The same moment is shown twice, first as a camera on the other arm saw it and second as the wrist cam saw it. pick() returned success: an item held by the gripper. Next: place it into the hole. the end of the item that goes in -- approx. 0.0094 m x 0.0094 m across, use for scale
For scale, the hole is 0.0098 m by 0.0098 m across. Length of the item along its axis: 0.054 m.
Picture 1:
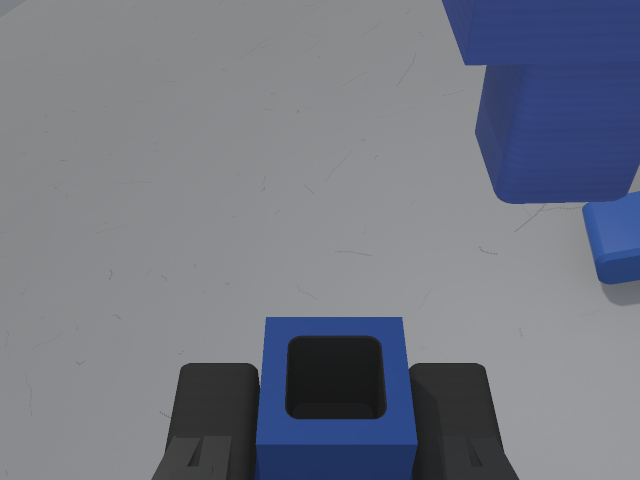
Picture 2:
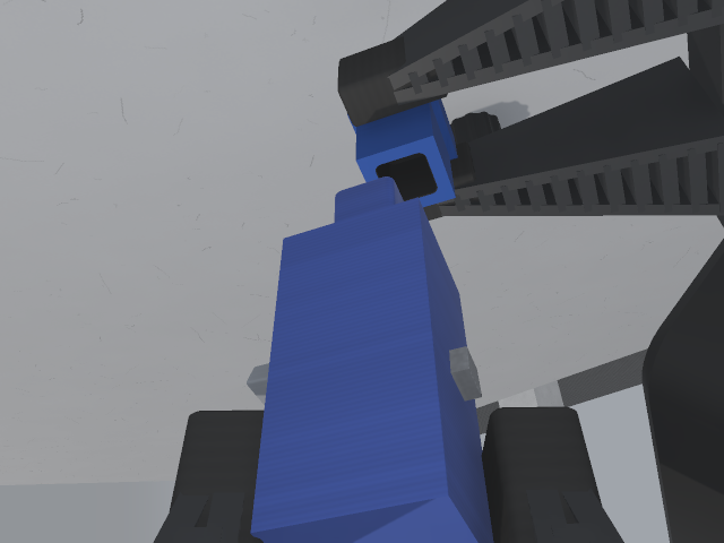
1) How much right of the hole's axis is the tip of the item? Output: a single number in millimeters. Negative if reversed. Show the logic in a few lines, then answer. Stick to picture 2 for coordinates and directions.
Tip at (373, 205), hole at (406, 179)
Gap along the axis ≈ 26.0 mm
Pushed straight in, it lands at (372, 116)
Its miss has a component of 31.9 px left
Scale that way ≈ 5.36 px/mm
Offset = 31.9 / 5.36 = 6.0 mm
Answer: -6.0

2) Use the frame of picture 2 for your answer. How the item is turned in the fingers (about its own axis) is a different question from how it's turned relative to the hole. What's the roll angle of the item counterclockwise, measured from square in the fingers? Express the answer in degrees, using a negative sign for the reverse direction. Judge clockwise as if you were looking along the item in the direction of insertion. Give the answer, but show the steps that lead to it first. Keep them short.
Across its tip, its midline runs from (346, 213) to (400, 196)
Square in the fingers, that would run from (343, 205) to (402, 204)
So it's rolled about 21° counterclockwise
Answer: 21

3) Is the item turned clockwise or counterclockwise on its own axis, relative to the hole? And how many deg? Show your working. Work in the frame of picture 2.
Across its tip, its midline runs from (346, 213) to (400, 196)
Matched to the hole, that would run from (346, 213) to (400, 197)
So it's rolled about 0°
Answer: 0 degrees

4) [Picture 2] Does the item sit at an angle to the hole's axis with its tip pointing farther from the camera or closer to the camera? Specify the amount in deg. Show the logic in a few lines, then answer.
Tip at (373, 205)
50 mm back along its center line: (381, 517)
If it were straight, that would be at (377, 511)
The difference has a component of 6.0 px farther from the camera
At about 4.83 px/mm, that's 6.0 / 4.83 = 1.2 mm
Its back end leans asin(1.2 / 50) = 1° that way, so its tip points closer to the camera
Answer: 1 degree closer

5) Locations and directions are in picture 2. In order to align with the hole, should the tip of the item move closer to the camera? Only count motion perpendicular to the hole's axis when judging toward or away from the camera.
No

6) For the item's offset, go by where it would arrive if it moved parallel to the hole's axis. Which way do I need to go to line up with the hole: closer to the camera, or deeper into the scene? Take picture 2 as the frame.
Deeper into the scene.

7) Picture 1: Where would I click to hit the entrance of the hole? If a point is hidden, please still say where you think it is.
(335, 375)

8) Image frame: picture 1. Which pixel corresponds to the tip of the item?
(545, 164)

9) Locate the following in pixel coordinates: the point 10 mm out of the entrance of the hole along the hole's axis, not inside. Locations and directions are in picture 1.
(337, 313)

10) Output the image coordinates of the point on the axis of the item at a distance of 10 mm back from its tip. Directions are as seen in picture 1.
(580, 39)

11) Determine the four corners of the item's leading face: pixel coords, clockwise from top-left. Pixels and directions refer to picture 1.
(474, 131), (586, 129), (626, 201), (498, 204)

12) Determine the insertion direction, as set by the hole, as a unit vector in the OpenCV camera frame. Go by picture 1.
[0.00, 0.72, 0.70]

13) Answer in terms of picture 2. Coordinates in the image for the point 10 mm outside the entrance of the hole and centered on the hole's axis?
(409, 211)

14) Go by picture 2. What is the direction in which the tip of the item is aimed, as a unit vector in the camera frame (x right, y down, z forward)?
[-0.01, -0.70, 0.71]

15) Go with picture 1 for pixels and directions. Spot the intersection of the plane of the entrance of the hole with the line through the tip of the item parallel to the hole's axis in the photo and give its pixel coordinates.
(482, 363)
